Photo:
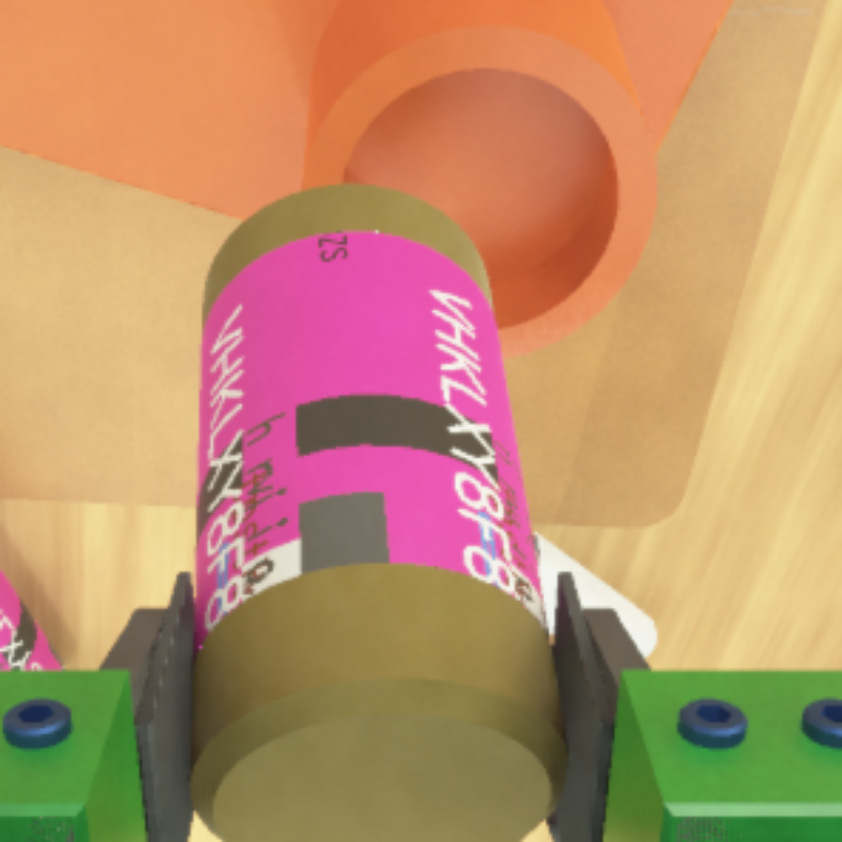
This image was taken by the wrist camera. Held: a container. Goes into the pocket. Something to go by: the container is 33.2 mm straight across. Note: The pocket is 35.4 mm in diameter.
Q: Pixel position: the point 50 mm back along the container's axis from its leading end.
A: (370,638)

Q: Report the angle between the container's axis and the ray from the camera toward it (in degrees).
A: 38°

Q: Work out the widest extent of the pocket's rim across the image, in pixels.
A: 282 px

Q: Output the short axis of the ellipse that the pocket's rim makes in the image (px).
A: 260 px

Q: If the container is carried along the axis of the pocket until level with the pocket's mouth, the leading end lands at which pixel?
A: (348,215)

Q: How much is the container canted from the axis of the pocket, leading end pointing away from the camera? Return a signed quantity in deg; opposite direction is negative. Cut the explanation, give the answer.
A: -8

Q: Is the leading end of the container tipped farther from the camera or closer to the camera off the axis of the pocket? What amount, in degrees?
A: Closer, 8°

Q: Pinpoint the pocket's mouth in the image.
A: (478,210)

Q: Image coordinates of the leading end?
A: (346,299)

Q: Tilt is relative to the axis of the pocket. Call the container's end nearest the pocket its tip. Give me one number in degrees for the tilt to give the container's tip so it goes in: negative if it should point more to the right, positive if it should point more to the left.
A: -3°

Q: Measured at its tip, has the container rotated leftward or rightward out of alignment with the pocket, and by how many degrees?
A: Leftward, 3°

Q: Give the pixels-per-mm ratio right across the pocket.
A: 7.9

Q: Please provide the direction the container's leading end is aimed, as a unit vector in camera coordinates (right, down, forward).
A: [-0.06, -0.81, 0.59]

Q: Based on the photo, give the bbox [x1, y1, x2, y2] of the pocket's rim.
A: [339, 68, 618, 332]

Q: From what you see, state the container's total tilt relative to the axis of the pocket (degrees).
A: 8°

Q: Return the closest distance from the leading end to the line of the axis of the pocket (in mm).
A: 16.5 mm
